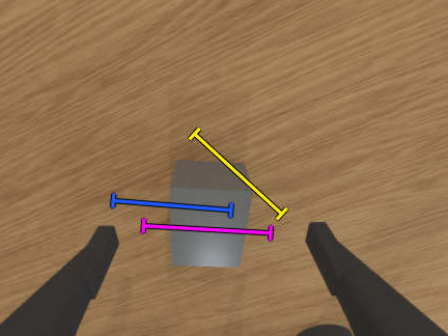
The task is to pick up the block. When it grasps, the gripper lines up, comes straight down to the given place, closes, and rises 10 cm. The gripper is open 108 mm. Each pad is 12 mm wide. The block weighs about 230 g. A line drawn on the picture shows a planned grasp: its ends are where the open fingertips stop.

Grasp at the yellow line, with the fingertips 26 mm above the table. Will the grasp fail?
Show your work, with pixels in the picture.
Open fingertips: [194, 133] and [281, 213]
Way in: clear.
The fingers overlap it by 24 mm from their tips.
They meet a corner or a slope.
That's too steep for friction to hold.
Answer: Yes
